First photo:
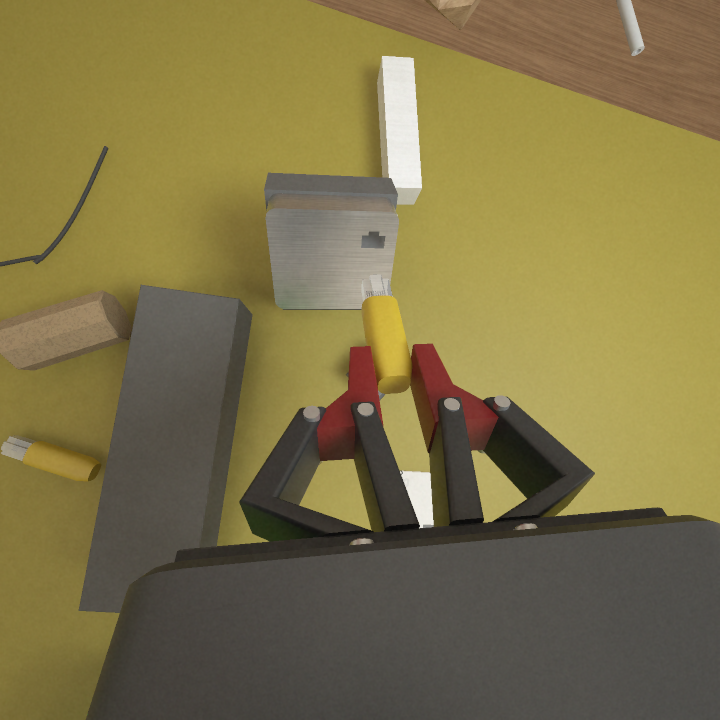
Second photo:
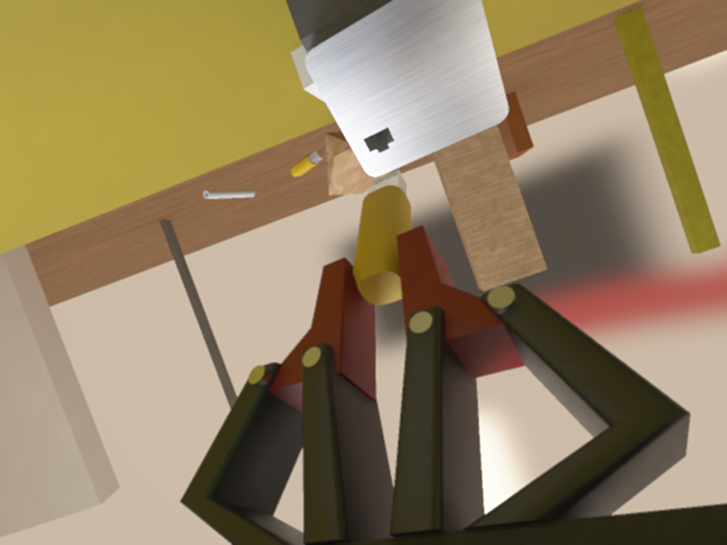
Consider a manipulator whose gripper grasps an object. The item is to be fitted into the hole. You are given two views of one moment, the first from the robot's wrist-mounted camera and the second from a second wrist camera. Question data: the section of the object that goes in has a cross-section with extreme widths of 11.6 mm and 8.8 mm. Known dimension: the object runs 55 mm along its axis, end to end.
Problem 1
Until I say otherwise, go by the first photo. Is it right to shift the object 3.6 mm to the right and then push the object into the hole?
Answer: Not yet. Tilt the object's back end 4.9° nearer to the camera, pivoting on its tip. Turn it 2.2° clockwise, as seen from its back end. Then make that move, and guide it straight in.
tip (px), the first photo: (374, 284)
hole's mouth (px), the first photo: (373, 242)
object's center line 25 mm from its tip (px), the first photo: (382, 324)
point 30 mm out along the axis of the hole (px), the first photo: (380, 274)
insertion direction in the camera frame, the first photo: [-0.10, -0.70, 0.70]
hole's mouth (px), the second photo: (378, 140)
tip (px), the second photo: (387, 183)
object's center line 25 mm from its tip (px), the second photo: (385, 222)
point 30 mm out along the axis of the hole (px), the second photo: (379, 177)
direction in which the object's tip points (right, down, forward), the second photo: [0.07, -0.66, 0.75]
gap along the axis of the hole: 37.3 mm
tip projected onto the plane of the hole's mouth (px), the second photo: (385, 135)
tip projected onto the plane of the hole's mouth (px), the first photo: (366, 243)
